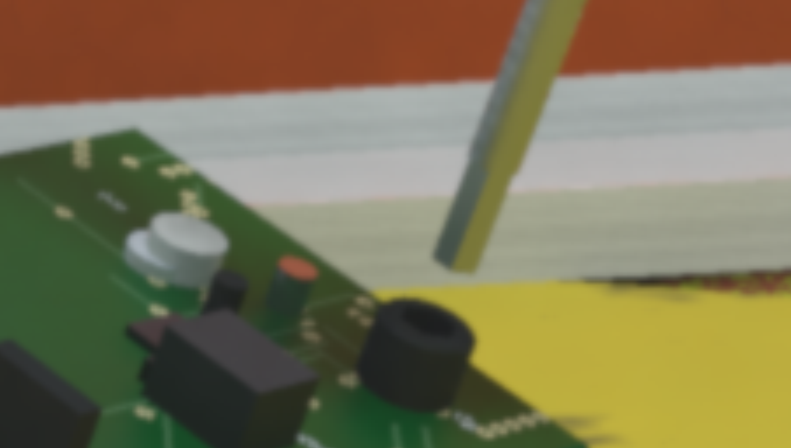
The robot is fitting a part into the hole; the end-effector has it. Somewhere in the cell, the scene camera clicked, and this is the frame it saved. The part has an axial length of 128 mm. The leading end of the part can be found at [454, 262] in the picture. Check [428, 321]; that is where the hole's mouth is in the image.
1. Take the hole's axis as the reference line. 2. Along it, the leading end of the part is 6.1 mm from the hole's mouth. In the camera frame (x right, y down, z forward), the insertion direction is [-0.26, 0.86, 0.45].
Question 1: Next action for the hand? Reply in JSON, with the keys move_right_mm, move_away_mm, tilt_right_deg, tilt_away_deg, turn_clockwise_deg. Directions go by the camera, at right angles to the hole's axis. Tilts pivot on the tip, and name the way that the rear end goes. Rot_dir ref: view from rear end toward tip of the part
{"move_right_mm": -0.2, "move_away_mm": -0.1, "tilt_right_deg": 0, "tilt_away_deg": 0, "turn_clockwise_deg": 0}
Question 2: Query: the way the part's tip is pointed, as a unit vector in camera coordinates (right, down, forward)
[-0.25, 0.86, 0.45]
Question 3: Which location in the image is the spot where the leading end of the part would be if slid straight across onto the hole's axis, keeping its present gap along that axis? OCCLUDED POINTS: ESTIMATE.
[452, 262]
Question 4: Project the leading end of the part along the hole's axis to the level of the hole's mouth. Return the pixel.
[431, 322]
